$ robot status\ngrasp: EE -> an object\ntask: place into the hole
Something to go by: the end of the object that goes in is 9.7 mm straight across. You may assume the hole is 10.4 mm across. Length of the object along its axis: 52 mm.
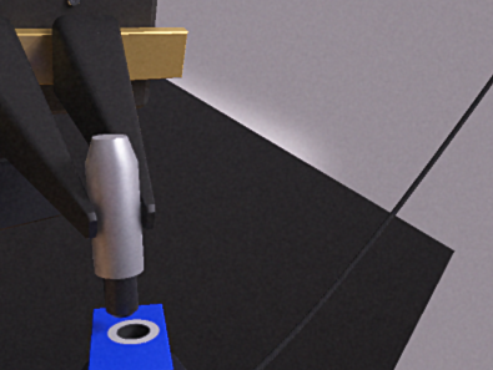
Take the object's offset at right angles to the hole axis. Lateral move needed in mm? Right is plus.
3 mm

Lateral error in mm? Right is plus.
-3 mm

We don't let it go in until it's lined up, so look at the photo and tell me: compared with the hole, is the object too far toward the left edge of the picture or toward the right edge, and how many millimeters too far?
Toward the left edge, 3 mm
